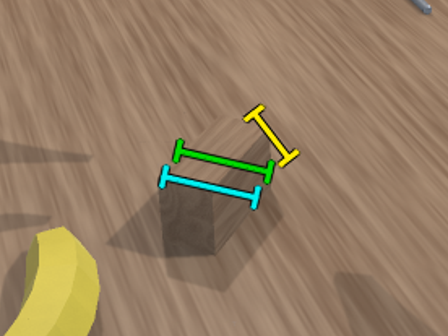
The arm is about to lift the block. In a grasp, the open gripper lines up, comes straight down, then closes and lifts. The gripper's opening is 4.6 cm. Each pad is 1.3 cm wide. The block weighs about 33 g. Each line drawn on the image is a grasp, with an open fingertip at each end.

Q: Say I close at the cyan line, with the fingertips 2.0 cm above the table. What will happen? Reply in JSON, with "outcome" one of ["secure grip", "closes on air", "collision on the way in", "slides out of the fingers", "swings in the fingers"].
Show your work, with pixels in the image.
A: Open fingertips: (164, 176) and (255, 197)
Way in: clear.
The fingers overlap it by 1.4 cm from their tips.
Width at the pads: 2.6 cm
Once gripped, the pads press on it head-on.
Weight: about 33 g
Center of mass: (217, 182), 0.9 cm horizontally from the middle of where it's gripped
The pads can hold that.
Answer: {"outcome": "secure grip"}
